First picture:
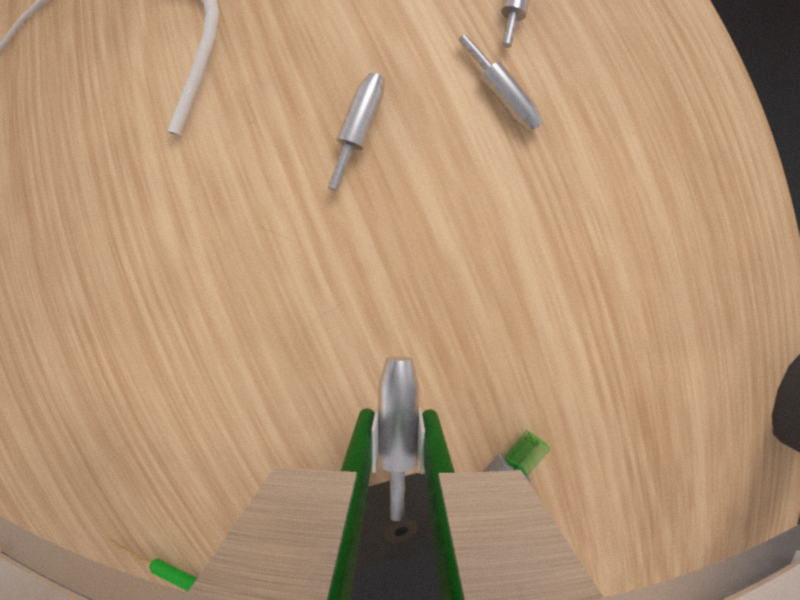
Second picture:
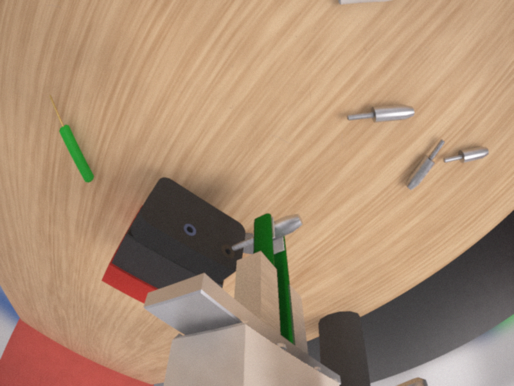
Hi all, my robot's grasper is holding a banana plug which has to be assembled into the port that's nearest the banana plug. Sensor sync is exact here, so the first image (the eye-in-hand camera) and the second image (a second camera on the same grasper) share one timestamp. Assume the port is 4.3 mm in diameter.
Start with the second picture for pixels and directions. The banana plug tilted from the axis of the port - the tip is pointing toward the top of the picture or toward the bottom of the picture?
Up
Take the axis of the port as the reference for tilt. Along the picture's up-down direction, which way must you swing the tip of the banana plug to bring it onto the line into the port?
Downward
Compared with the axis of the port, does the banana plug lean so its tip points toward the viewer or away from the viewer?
Toward
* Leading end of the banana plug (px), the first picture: (397, 519)
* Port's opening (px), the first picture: (401, 531)
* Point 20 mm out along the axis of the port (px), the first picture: (376, 477)
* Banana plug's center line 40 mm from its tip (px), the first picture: (398, 384)
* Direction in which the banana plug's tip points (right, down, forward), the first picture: [-0.02, 1.00, 0.04]
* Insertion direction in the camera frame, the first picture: [0.33, 0.93, 0.12]
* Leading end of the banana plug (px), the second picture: (232, 248)
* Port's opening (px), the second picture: (228, 251)
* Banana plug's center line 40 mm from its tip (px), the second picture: (290, 223)
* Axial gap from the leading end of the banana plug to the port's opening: 4.9 mm
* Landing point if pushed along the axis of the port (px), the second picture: (228, 252)
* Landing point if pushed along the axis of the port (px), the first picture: (402, 531)
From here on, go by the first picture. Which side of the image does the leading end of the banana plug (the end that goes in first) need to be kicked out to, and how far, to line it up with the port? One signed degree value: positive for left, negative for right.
-21°
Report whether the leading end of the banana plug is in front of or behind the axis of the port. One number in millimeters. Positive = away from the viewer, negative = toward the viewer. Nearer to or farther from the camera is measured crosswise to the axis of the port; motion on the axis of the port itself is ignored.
-0.4
